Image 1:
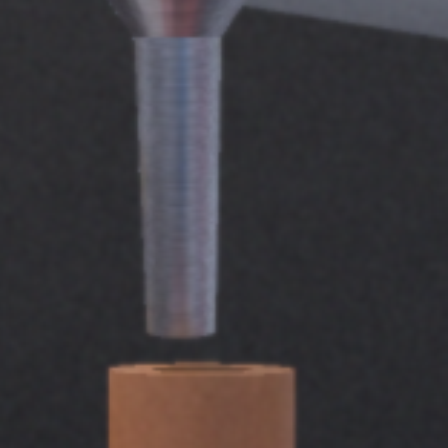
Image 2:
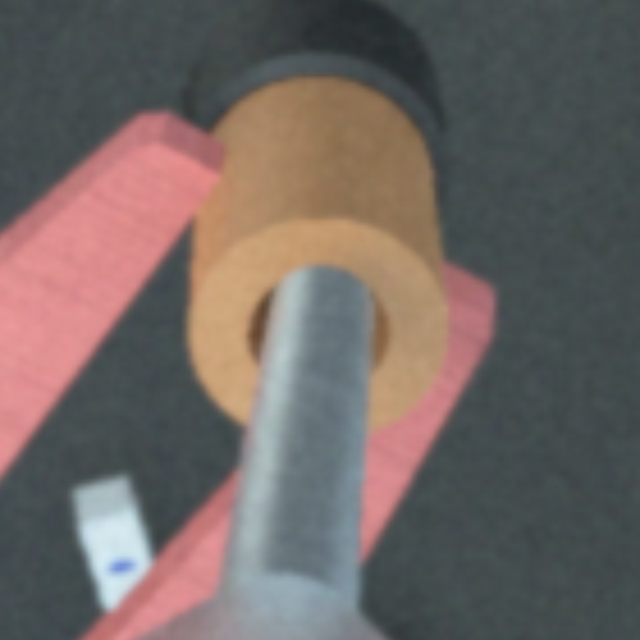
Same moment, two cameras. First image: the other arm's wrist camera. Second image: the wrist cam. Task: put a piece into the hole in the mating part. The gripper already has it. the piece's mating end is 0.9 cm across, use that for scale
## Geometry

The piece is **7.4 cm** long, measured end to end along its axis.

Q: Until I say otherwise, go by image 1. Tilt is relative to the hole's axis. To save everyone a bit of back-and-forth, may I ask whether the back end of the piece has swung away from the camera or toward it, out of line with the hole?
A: Toward

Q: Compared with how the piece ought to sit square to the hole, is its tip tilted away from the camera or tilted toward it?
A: Away from the camera

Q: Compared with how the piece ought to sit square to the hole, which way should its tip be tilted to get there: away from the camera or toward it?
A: Toward it

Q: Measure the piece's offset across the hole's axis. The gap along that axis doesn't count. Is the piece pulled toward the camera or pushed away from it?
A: pushed

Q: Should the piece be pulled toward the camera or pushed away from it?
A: pulled

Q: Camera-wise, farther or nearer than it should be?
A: Farther

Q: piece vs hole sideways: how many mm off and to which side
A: 2.1 mm, left

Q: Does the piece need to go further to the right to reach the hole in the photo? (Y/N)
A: Y

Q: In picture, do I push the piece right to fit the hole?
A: Yes
